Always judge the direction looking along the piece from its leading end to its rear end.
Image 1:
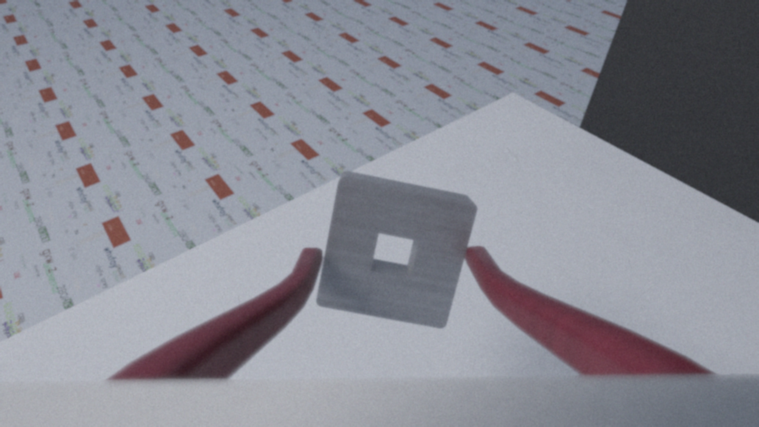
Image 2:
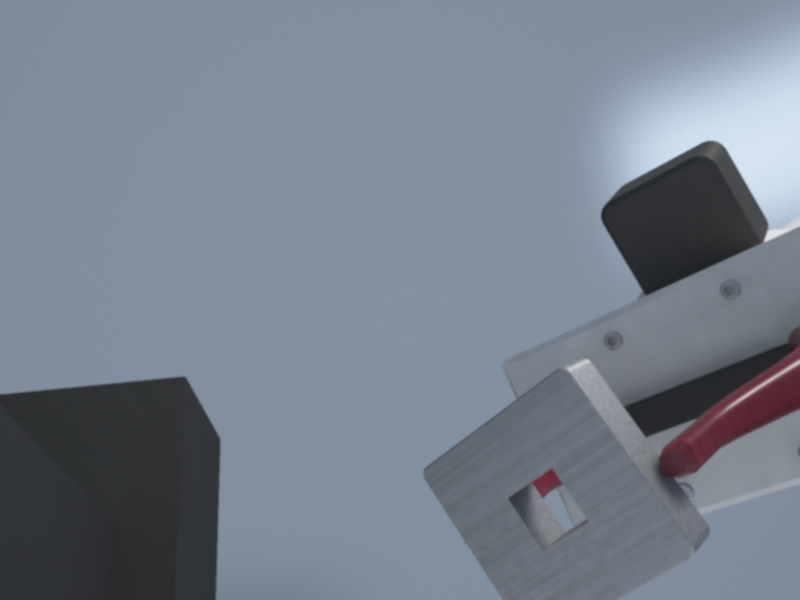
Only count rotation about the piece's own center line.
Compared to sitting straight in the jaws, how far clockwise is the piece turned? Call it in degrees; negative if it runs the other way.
-12

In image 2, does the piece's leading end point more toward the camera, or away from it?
toward
